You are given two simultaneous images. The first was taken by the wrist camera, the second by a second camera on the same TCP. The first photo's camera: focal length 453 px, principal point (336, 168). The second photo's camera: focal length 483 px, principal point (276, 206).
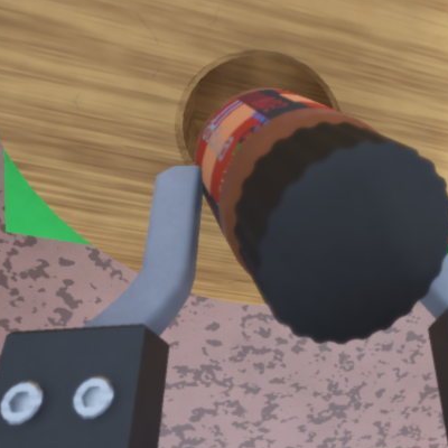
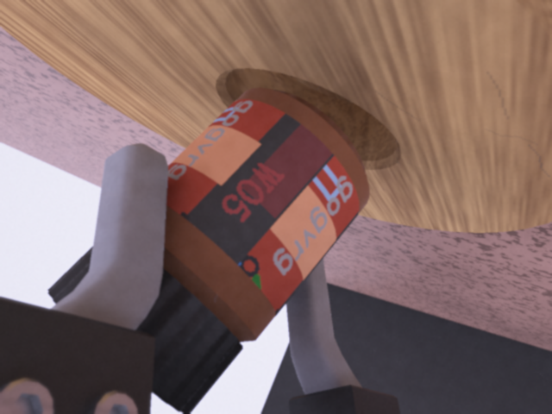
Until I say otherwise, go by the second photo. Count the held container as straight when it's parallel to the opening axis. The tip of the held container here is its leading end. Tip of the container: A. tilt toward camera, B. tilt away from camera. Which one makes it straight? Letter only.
A
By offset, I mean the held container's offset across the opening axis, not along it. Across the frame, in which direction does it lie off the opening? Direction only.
right
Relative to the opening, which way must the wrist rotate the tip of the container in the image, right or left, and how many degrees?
Left, 18 degrees
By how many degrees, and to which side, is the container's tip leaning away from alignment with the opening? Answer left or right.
18 degrees, right
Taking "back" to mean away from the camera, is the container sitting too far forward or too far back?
too far forward
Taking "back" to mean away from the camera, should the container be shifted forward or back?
back
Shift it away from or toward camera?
Away
